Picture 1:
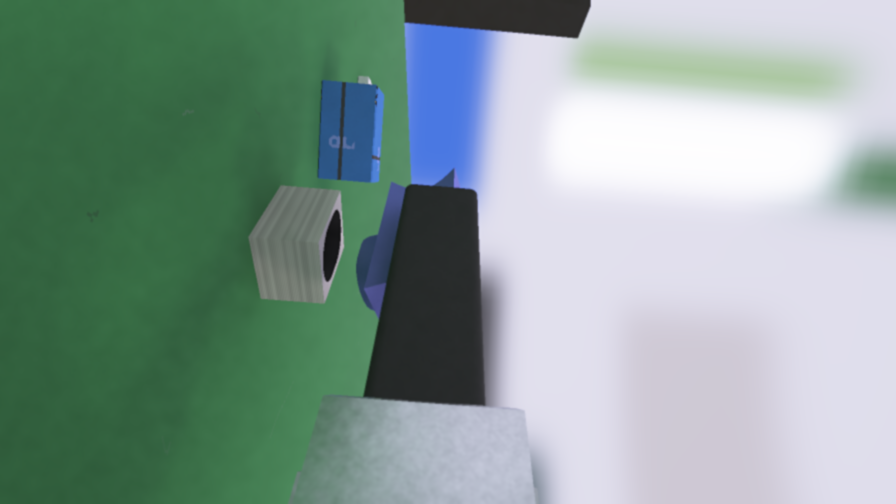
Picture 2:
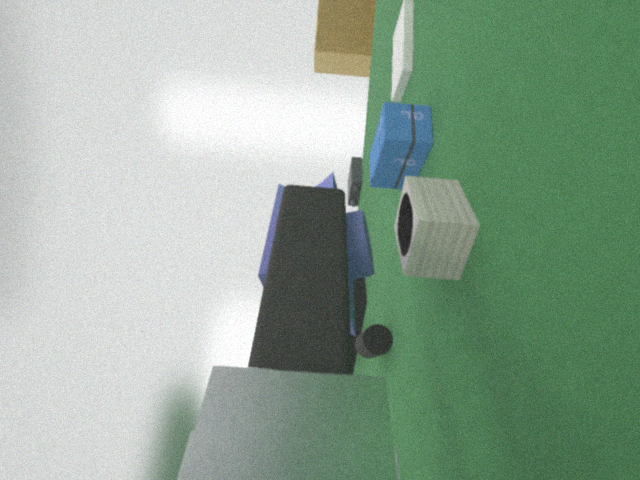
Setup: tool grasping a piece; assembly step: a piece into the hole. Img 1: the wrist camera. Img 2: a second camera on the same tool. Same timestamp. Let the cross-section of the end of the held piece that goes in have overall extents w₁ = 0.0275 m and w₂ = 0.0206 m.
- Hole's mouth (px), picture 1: (332, 245)
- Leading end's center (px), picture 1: (369, 273)
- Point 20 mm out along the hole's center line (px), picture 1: (389, 249)
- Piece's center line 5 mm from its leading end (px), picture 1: (384, 270)
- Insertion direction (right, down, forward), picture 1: [-1.00, -0.08, -0.02]
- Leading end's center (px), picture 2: (368, 241)
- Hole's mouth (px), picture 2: (404, 224)
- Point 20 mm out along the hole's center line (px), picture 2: (354, 219)
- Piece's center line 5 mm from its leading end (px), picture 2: (355, 244)
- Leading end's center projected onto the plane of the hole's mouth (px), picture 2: (409, 245)
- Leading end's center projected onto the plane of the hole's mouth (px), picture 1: (323, 269)

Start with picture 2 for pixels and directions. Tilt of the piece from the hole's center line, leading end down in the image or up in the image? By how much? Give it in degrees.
16° up

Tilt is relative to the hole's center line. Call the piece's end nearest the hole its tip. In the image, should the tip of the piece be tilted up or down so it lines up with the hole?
down

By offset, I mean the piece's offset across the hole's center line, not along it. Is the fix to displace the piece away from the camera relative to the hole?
Yes

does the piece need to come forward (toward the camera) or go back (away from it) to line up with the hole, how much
back, 11.4 mm

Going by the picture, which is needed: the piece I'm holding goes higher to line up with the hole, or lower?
higher

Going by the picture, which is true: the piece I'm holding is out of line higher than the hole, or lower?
lower

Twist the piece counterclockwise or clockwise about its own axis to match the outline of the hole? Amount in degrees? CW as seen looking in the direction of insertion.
0°

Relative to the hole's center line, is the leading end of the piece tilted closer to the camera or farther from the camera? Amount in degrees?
11° closer

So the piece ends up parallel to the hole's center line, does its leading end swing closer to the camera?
No
